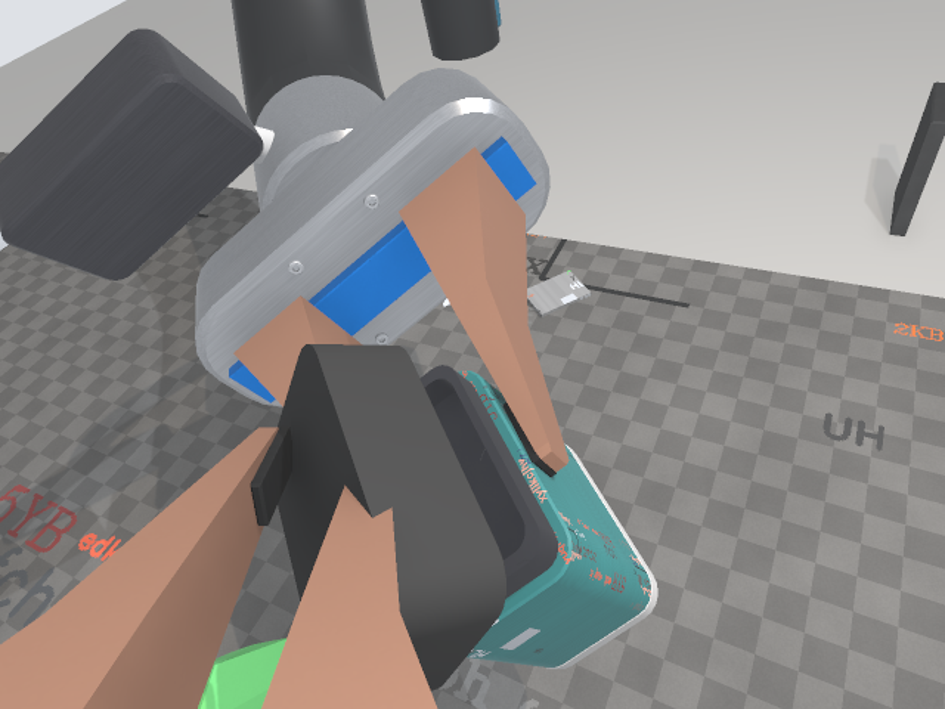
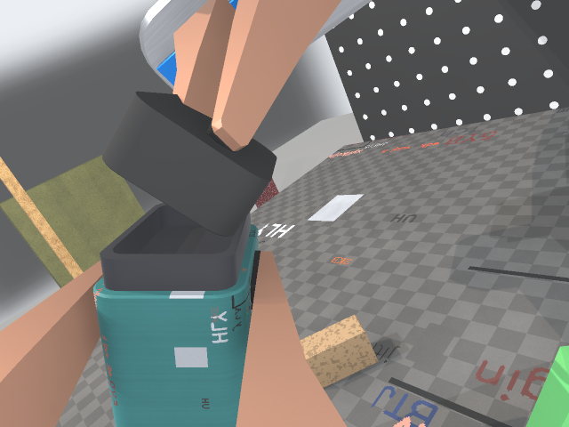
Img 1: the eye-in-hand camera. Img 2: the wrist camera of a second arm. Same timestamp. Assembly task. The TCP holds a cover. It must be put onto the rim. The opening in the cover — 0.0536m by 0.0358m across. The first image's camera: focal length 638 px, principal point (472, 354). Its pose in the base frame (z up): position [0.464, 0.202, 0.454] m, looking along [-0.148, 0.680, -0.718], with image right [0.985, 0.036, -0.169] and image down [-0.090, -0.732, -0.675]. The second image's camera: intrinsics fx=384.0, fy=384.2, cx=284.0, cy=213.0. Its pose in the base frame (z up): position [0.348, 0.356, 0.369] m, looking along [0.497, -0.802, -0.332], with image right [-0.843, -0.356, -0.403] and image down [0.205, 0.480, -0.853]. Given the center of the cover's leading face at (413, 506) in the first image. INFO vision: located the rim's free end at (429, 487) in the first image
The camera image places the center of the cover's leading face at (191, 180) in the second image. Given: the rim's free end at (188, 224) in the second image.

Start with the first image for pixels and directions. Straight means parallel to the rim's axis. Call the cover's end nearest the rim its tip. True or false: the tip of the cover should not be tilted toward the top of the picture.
True
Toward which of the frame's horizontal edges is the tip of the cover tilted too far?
Toward the top edge
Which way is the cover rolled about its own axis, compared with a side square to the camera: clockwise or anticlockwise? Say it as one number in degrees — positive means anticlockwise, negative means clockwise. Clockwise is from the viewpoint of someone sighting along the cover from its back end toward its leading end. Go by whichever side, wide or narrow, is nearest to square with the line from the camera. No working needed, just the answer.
32
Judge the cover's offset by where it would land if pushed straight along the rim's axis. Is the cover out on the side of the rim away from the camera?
No
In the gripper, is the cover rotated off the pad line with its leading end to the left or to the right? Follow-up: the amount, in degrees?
Right, 57°
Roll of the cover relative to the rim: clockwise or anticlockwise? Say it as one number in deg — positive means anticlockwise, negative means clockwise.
-1
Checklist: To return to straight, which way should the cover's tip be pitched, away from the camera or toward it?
The tip should be pitched 21° away from the camera.
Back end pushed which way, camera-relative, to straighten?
Toward the camera.
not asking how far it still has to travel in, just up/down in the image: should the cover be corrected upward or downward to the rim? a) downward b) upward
b
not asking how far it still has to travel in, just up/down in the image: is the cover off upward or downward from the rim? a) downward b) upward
a
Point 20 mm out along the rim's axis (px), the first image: (371, 459)
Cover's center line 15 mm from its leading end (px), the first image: (337, 516)
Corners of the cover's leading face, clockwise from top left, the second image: (89, 157), (165, 137), (252, 193), (229, 244)
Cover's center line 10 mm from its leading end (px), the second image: (207, 153)
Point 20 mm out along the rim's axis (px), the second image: (183, 159)
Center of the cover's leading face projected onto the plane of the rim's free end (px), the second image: (193, 215)
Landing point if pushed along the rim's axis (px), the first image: (446, 520)
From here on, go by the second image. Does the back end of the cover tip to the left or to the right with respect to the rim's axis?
Right
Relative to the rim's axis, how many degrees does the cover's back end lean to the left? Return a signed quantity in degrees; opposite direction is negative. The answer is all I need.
-33
